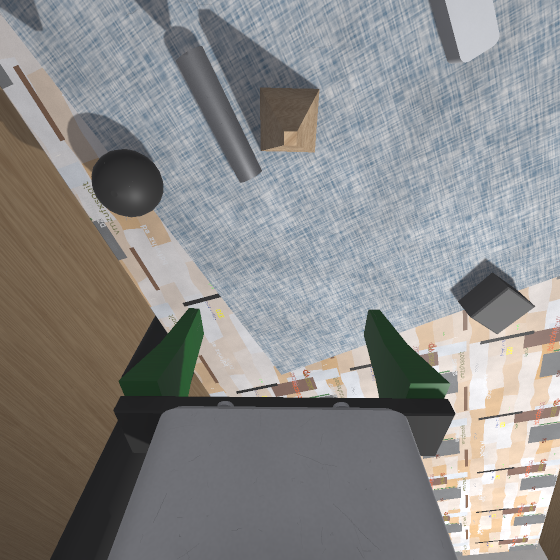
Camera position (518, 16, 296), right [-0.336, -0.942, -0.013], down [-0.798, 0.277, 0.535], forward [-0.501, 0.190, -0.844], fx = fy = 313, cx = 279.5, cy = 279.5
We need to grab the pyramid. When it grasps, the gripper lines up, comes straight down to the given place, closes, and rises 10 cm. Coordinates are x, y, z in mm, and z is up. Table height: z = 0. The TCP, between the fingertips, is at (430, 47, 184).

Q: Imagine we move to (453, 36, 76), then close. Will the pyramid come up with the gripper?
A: No

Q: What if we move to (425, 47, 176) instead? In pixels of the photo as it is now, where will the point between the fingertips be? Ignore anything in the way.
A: (286, 317)

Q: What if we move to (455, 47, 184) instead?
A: (263, 277)

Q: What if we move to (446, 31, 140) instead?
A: (302, 240)

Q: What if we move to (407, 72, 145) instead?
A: (258, 317)
